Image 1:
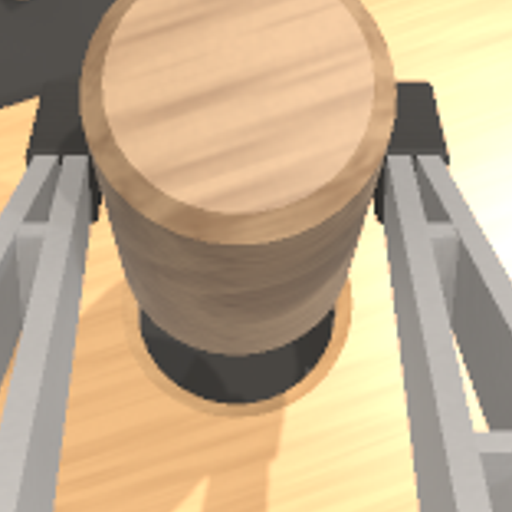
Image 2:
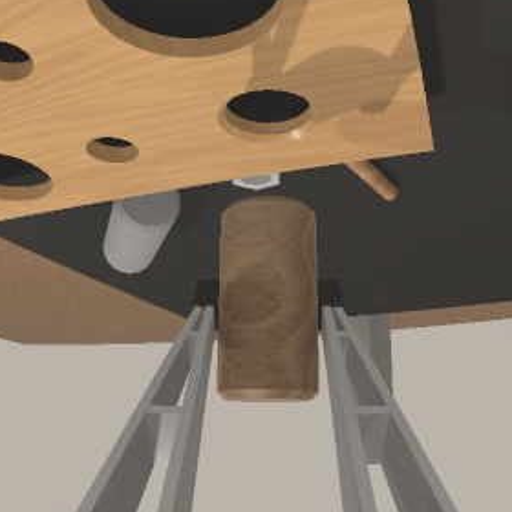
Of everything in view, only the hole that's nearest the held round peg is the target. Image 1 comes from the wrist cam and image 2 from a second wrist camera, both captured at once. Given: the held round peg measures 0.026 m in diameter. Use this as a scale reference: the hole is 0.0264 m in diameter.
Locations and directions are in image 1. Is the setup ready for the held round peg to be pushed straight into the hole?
Yes. It's lined up and straight, so push it straight in.
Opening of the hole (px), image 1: [236, 302]
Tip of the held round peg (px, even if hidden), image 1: [236, 244]
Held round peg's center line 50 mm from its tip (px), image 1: [238, 87]
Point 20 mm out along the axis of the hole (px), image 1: [236, 266]
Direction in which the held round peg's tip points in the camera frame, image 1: [0.02, 0.43, 0.90]
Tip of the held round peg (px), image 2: [268, 211]
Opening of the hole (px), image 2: [268, 118]
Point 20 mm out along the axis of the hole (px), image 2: [268, 178]
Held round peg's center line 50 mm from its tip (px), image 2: [267, 395]
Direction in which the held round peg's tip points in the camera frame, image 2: [0.01, -0.94, 0.33]
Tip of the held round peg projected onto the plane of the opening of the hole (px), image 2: [268, 118]
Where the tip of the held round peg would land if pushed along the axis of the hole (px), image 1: [236, 302]
